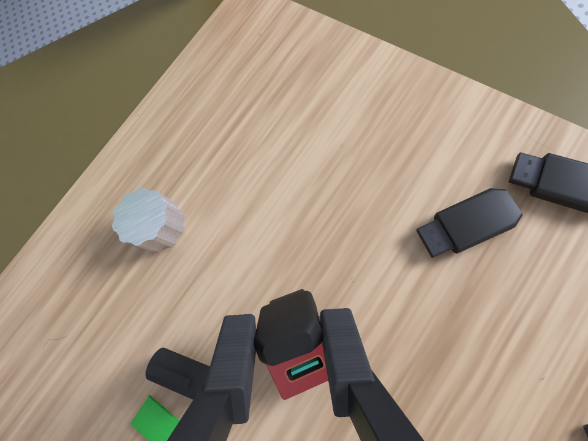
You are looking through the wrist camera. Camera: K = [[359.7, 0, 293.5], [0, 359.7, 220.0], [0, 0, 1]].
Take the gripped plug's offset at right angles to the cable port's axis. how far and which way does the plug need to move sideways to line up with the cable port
9.3 mm right

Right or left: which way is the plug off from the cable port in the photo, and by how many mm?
Left, 9.3 mm

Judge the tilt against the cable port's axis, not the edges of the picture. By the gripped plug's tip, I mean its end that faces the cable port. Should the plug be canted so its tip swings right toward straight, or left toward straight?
Right

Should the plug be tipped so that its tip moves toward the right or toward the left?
Its tip should move toward the right.

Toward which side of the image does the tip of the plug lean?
Left

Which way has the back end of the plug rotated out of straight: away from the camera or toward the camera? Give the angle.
Away from the camera, 4°

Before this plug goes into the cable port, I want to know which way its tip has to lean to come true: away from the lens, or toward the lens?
Away from the lens

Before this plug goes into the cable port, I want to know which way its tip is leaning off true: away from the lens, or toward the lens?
Toward the lens

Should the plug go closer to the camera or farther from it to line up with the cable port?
Farther

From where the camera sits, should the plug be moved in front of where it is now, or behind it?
behind

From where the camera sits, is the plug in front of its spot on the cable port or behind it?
in front

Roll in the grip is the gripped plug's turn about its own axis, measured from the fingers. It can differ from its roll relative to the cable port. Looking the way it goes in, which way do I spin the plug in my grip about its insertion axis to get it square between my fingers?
Clockwise

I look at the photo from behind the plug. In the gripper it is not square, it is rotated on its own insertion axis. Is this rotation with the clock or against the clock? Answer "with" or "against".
against

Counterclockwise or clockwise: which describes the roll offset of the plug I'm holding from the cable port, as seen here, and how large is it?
Clockwise, 4°.
